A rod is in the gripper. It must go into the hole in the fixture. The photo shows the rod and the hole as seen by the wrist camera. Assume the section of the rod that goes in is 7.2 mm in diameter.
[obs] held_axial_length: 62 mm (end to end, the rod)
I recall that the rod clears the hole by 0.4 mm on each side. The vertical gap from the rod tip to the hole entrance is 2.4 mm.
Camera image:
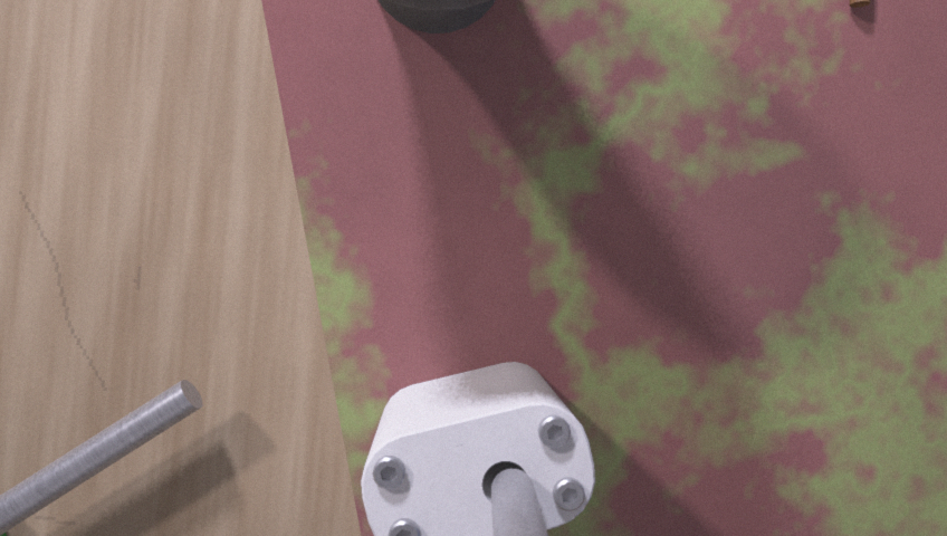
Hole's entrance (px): [505, 484]
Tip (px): [512, 490]
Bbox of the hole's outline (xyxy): [482, 461, 528, 507]
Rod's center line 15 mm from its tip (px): [517, 517]
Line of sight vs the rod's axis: 14°
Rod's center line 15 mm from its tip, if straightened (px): [523, 526]
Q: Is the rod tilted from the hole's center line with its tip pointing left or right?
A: Right
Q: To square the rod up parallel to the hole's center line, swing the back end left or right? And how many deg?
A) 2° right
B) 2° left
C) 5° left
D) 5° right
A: A
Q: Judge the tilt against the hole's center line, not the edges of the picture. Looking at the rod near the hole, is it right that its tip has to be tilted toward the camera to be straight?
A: Yes
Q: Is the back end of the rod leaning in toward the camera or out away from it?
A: toward
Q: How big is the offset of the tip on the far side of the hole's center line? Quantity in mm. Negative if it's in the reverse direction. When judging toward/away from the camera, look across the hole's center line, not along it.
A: 0.5
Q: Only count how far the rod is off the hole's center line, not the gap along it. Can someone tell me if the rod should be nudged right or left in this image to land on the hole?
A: It should be nudged left.
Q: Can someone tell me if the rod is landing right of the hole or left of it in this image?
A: It's landing right of it.
